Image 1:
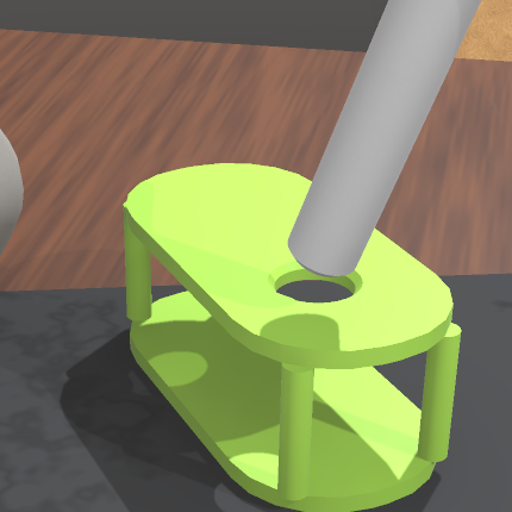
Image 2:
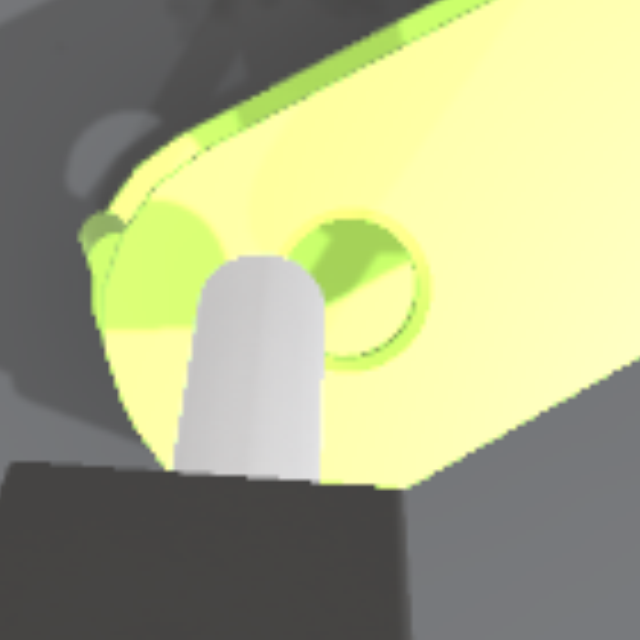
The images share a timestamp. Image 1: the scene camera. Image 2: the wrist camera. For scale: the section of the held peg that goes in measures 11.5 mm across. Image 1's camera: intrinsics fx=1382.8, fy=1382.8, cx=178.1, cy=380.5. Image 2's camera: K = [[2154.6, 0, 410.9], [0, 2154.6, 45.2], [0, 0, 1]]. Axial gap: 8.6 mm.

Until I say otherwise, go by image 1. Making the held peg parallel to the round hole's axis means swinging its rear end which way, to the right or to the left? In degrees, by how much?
17.8° left

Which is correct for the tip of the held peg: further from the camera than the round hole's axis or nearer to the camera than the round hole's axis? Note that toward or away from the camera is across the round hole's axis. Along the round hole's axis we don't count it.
nearer

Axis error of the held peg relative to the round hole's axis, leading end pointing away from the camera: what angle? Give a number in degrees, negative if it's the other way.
8.5

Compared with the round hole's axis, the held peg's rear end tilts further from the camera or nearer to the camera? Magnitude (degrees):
8.5° nearer
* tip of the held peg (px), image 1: (319, 259)
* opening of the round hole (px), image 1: (315, 280)
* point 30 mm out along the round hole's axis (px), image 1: (323, 106)
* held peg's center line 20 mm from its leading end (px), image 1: (366, 153)
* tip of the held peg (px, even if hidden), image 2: (262, 305)
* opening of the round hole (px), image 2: (350, 290)
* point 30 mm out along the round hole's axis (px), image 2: (409, 335)
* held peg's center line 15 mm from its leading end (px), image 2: (254, 381)
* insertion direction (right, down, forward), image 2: [-0.19, -0.01, 0.98]
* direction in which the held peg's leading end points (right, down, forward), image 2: [-0.02, -0.31, 0.95]
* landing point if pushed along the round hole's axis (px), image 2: (251, 293)
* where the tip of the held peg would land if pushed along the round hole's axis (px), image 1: (316, 307)
